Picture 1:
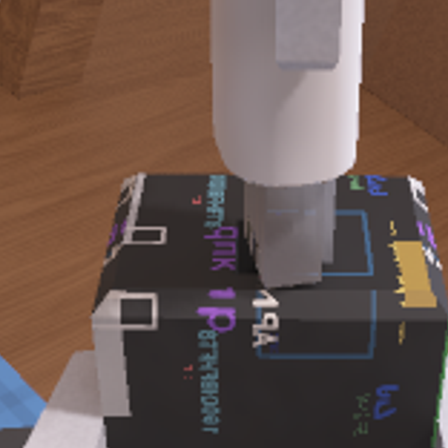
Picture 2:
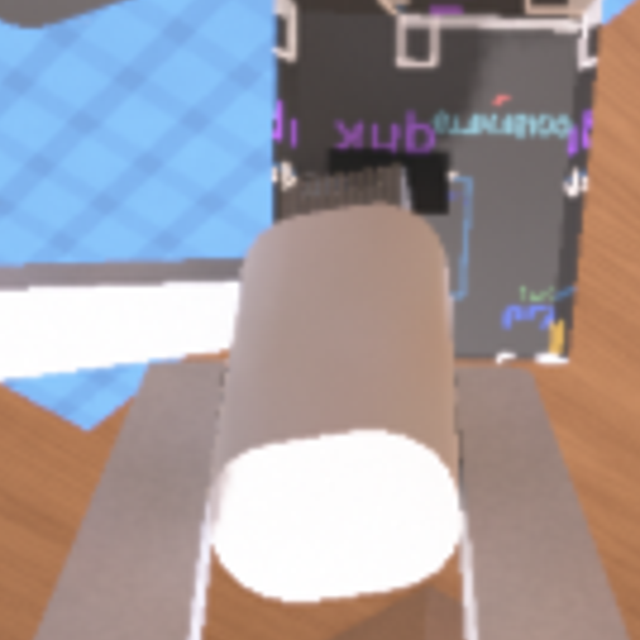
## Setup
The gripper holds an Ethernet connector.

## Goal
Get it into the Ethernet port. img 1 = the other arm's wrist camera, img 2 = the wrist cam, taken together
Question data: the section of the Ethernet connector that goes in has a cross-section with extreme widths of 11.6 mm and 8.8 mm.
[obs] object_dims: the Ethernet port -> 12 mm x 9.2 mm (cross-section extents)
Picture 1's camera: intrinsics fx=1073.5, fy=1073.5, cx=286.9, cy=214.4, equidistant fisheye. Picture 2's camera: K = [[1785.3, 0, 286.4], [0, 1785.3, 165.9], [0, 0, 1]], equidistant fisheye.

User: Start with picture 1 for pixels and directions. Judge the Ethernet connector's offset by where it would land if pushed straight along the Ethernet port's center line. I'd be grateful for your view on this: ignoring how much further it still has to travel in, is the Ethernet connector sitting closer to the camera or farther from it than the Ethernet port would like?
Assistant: closer
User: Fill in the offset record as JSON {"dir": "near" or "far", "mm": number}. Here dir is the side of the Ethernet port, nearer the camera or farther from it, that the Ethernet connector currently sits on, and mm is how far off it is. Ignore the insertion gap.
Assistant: {"dir": "near", "mm": 4}
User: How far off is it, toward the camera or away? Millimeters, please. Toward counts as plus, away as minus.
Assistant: +4 mm
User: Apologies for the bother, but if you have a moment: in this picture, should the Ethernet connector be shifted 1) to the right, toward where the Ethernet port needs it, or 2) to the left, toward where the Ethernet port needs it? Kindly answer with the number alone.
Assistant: 2
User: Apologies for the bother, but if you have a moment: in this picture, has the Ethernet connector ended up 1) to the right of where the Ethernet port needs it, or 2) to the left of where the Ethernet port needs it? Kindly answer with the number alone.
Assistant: 1
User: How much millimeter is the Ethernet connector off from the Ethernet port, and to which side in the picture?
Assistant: 2 mm to the right
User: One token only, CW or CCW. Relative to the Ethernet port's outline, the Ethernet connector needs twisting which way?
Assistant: CW
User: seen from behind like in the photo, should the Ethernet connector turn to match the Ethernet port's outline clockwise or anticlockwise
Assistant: clockwise
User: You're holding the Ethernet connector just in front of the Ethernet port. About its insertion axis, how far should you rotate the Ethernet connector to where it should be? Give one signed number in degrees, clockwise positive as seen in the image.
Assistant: +13°
